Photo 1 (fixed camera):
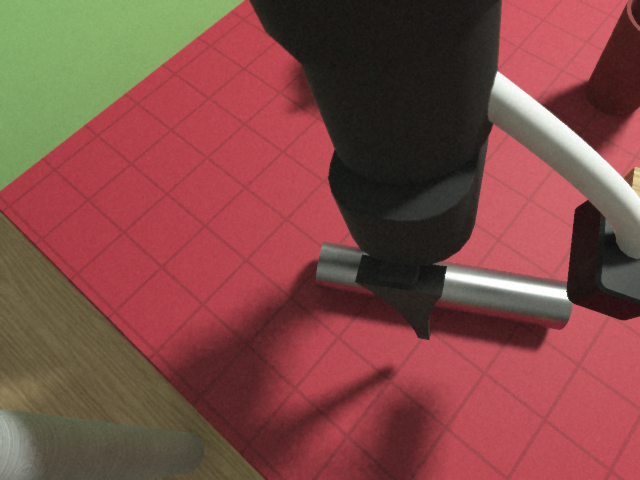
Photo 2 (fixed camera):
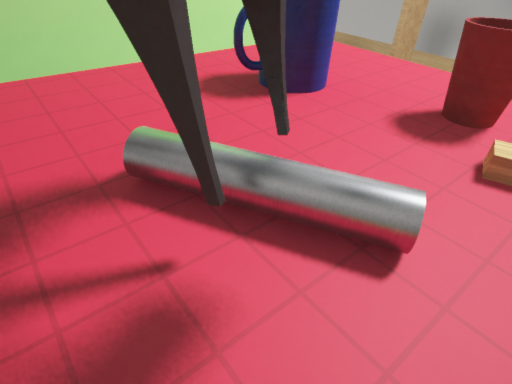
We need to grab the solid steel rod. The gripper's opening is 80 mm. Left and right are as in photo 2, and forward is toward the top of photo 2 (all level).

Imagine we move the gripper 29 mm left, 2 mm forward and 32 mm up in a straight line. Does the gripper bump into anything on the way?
No
